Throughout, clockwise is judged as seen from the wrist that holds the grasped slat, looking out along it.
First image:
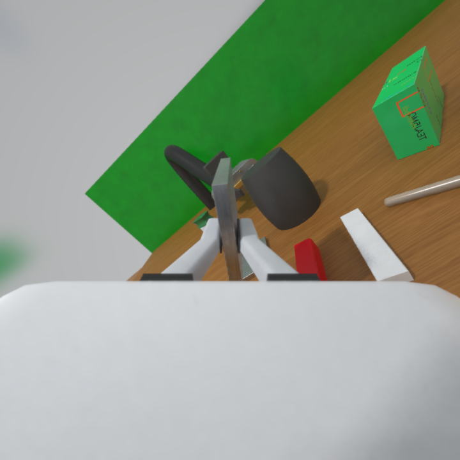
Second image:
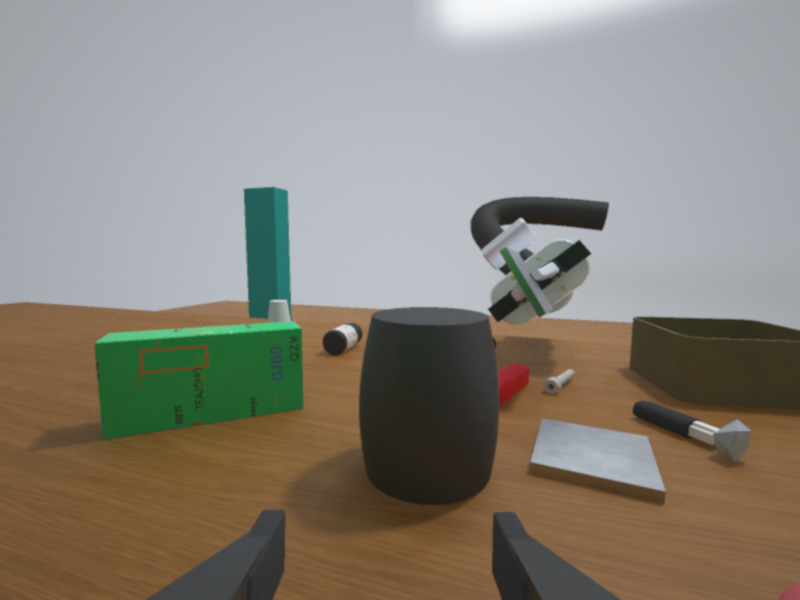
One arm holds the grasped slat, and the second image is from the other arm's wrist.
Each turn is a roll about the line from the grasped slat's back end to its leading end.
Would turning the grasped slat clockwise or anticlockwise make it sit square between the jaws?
Clockwise
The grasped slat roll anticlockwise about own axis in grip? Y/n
Yes
